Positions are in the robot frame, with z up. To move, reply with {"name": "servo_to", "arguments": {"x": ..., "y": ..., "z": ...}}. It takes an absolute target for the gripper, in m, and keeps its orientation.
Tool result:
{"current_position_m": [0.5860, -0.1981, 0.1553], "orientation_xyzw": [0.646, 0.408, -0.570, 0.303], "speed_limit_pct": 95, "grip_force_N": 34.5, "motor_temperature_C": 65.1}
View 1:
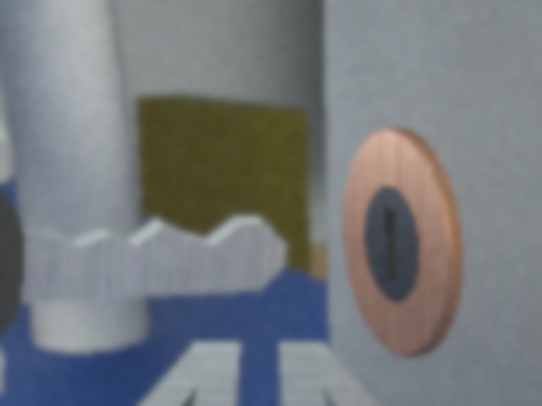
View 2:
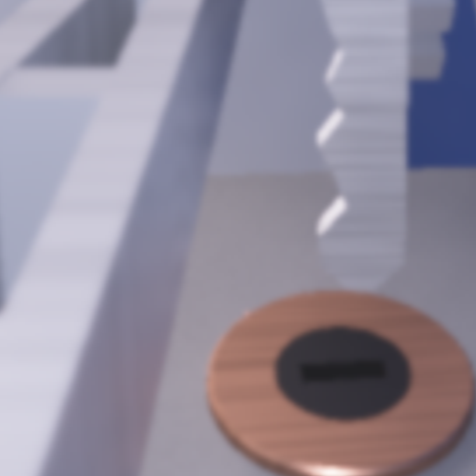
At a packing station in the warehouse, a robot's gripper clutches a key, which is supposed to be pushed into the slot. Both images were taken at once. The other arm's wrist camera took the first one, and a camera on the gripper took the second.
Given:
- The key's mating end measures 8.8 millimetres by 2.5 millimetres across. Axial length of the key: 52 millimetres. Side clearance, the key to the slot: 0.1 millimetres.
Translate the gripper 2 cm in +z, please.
{"name": "servo_to", "arguments": {"x": 0.5860, "y": -0.1981, "z": 0.1753}}

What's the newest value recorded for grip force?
34.5 N
